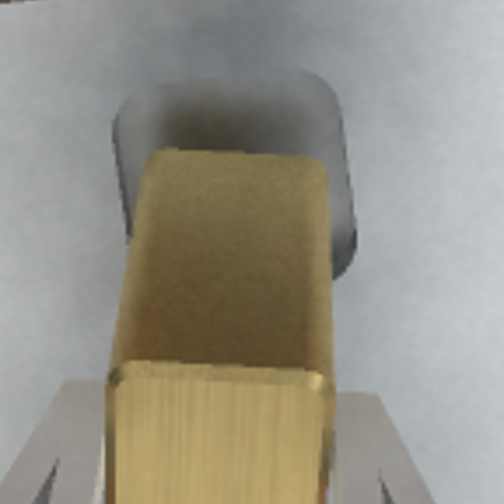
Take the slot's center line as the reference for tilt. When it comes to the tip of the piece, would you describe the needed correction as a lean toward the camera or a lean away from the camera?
Away
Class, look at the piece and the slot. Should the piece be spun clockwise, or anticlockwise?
anticlockwise
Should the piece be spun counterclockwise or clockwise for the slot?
Counterclockwise
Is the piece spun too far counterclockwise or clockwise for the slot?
Clockwise
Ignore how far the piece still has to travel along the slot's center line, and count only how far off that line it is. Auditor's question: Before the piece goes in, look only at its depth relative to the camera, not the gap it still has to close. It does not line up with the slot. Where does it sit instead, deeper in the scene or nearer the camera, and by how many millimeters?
Deeper in the scene, 3 mm
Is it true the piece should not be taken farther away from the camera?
Yes
